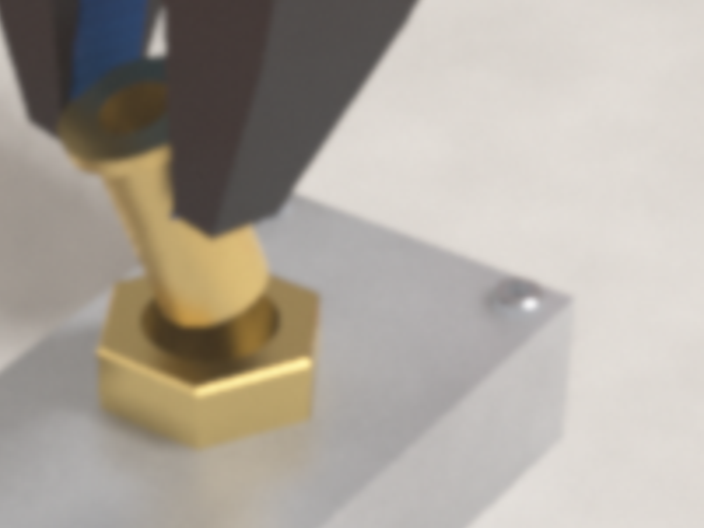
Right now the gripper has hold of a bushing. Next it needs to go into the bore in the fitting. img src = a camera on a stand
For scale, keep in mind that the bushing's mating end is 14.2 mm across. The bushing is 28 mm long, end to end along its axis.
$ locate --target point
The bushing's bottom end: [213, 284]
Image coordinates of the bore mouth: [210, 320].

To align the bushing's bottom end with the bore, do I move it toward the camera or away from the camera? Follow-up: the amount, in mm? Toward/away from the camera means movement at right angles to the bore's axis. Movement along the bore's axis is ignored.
away, 0.7 mm
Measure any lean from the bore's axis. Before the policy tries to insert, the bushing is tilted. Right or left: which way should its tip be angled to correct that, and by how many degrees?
Left, 18.0 degrees
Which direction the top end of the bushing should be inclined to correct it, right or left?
It should be inclined to the right.
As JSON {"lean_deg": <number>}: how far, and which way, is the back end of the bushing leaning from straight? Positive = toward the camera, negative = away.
{"lean_deg": 6.2}
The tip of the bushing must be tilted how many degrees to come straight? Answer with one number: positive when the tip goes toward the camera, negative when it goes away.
+6.2°
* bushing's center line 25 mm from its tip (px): [144, 128]
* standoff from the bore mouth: 5.7 mm
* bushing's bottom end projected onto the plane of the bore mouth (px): [214, 323]
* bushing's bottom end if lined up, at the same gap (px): [209, 281]
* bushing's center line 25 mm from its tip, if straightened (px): [211, 105]
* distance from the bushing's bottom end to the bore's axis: 0.8 mm
